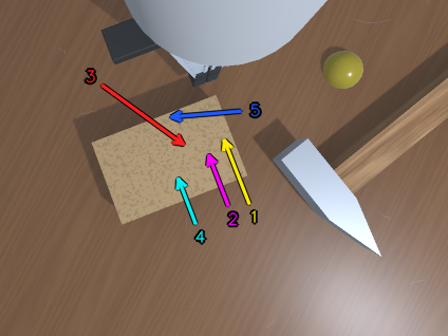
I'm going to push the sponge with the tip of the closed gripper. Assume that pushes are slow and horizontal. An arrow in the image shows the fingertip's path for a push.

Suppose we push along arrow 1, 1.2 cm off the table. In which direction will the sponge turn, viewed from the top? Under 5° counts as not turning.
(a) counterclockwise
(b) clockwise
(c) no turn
a
